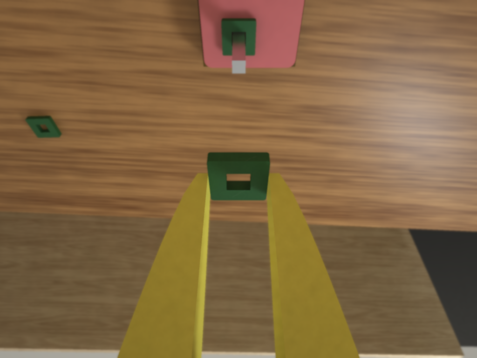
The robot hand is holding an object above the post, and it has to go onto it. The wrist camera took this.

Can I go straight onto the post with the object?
Yes. It's lined up and straight, so push it straight on.

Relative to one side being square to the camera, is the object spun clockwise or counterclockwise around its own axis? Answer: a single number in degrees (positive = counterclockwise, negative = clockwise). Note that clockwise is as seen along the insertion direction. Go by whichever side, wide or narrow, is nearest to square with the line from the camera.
0
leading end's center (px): (238, 172)
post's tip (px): (238, 67)
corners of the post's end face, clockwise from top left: (232, 60), (245, 60), (245, 73), (232, 73)
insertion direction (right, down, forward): [0.00, -0.75, 0.66]
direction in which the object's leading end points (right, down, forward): [0.00, -0.75, 0.66]
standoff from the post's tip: 80.8 mm
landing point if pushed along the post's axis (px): (238, 67)
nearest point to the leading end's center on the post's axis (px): (239, 172)
